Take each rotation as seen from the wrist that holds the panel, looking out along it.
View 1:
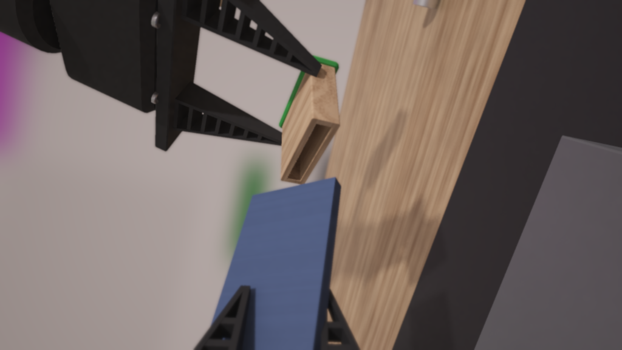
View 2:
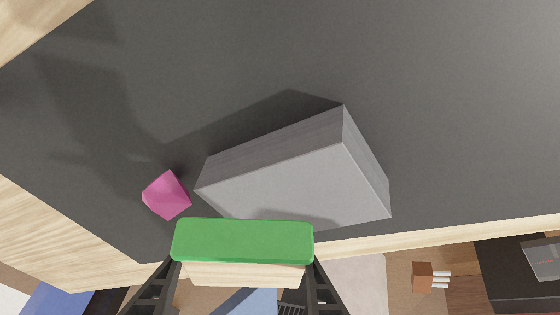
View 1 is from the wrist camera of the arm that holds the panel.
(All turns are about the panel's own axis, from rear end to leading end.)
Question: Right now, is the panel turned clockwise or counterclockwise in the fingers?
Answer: Counterclockwise
